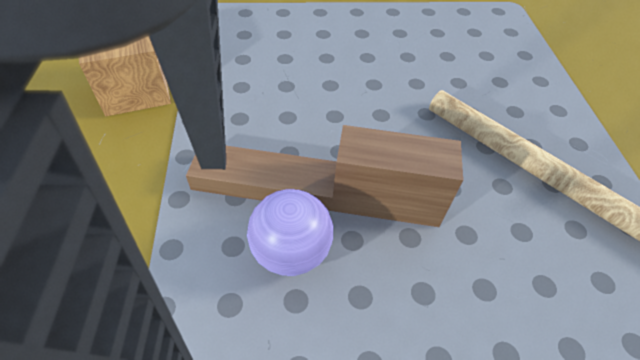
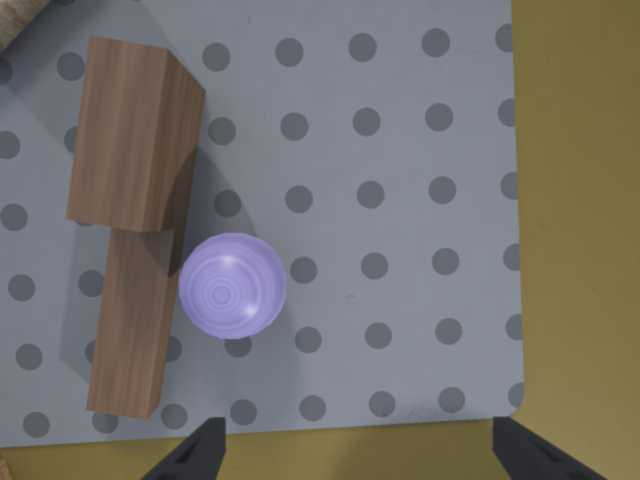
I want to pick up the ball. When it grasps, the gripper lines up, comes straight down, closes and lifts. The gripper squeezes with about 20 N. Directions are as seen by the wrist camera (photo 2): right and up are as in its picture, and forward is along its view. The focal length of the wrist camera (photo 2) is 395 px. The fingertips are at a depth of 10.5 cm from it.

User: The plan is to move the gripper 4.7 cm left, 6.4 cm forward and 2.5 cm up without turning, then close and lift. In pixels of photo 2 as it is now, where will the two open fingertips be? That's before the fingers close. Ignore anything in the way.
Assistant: (151, 303) and (317, 302)

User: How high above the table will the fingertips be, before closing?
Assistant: 2.5 cm

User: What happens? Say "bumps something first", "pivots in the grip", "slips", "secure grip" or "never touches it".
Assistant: secure grip

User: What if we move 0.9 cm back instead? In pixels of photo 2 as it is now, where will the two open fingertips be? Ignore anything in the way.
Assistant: (217, 454) and (508, 453)
